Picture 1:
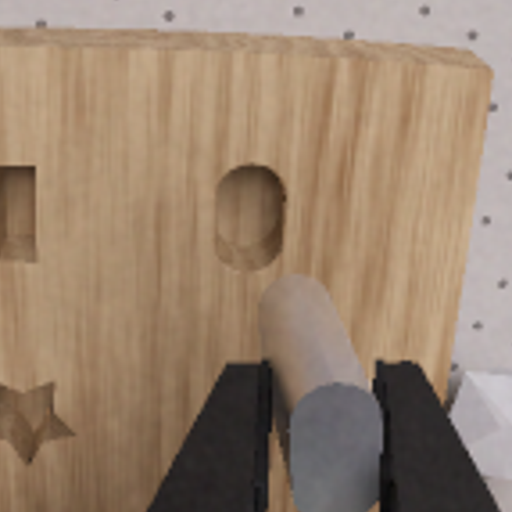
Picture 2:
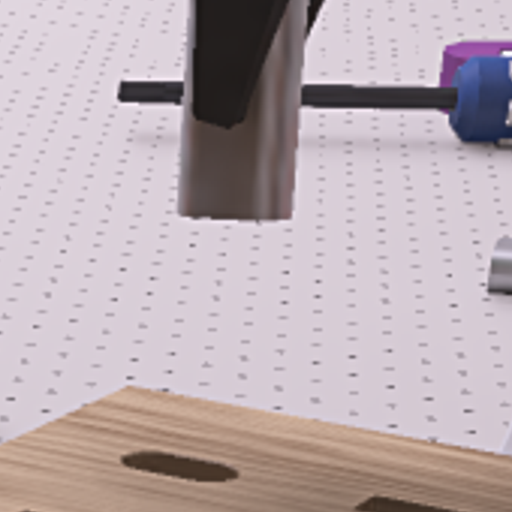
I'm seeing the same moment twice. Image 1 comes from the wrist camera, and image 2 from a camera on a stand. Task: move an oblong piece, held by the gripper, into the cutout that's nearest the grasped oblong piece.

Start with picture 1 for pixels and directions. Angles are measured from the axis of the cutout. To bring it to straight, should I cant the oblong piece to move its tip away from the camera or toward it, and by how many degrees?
Tip toward the camera, 3°

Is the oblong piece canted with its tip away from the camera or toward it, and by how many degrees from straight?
Tip away from the camera, 3°

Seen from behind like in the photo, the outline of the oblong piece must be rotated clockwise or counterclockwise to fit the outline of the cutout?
clockwise

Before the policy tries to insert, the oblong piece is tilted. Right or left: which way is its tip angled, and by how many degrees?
Left, 3 degrees

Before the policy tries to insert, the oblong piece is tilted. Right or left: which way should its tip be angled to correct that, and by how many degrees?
Right, 3 degrees

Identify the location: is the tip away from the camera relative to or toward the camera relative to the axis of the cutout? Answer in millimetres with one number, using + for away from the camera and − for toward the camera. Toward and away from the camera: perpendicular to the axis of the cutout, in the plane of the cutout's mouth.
3
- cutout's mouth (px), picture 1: [249, 220]
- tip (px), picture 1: [295, 335]
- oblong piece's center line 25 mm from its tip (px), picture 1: [329, 434]
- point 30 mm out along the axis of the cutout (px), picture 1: [263, 307]
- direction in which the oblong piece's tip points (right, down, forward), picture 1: [-0.17, -0.44, 0.88]
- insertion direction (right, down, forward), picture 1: [-0.13, -0.50, 0.86]
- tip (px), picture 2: [233, 214]
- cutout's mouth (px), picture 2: [180, 466]
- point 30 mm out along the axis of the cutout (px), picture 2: [205, 244]
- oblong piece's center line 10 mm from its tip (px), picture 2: [239, 136]
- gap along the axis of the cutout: 33 mm
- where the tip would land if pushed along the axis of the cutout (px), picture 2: [205, 462]
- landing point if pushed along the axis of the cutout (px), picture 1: [274, 233]
